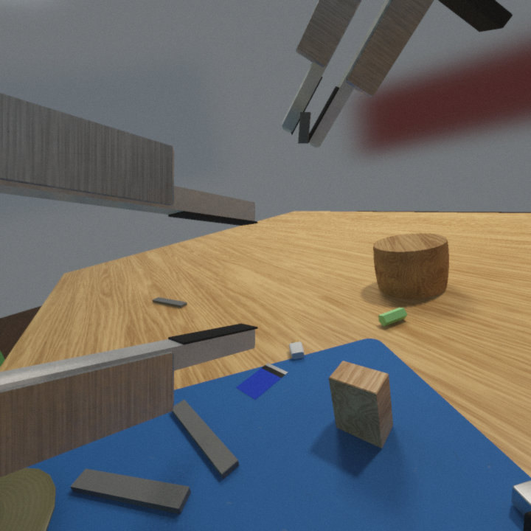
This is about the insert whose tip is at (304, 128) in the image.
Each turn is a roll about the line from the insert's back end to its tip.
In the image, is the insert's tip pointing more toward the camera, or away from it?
toward
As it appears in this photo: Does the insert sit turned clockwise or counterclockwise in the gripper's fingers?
counterclockwise
